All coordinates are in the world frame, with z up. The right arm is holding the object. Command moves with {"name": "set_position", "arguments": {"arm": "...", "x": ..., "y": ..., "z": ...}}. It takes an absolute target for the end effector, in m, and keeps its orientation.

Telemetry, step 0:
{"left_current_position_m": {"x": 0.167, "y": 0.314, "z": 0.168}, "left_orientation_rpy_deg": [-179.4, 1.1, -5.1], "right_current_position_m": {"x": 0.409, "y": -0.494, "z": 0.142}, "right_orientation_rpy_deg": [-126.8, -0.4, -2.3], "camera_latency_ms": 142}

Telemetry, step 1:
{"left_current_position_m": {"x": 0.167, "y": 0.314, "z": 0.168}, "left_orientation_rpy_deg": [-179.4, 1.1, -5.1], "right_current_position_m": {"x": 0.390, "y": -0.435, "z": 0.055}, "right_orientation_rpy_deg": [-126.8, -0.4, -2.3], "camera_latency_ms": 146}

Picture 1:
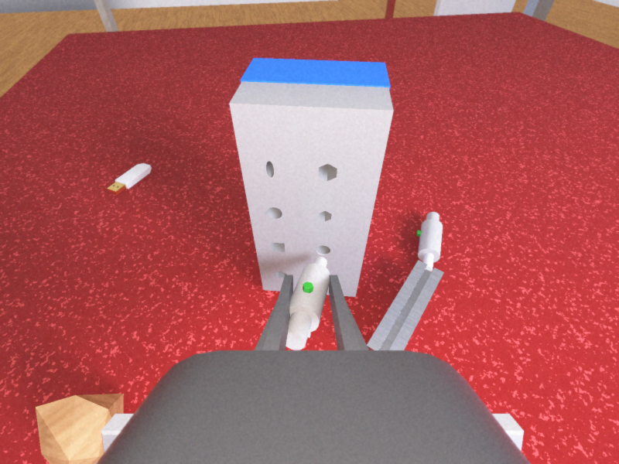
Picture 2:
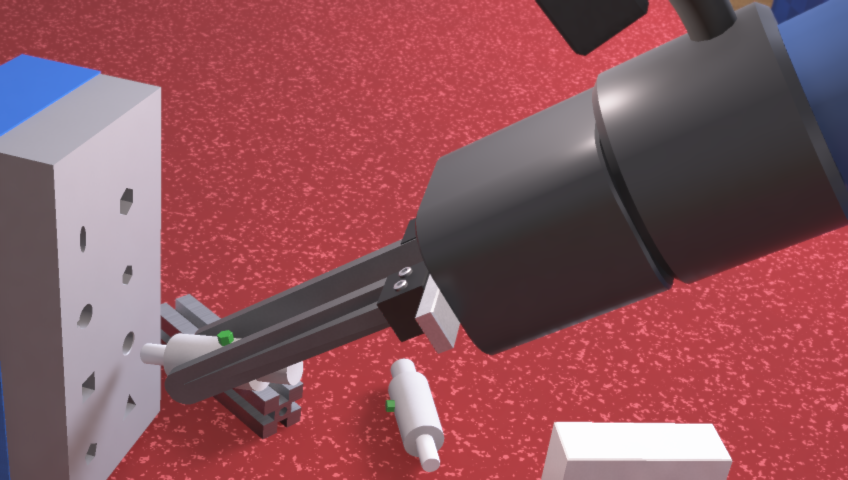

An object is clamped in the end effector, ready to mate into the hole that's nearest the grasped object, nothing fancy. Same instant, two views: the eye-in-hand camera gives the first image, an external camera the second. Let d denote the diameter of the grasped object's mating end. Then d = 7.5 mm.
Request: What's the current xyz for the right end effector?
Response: {"x": 0.390, "y": -0.435, "z": 0.055}
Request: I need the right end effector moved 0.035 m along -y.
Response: {"name": "set_position", "arguments": {"arm": "right", "x": 0.390, "y": -0.470, "z": 0.055}}
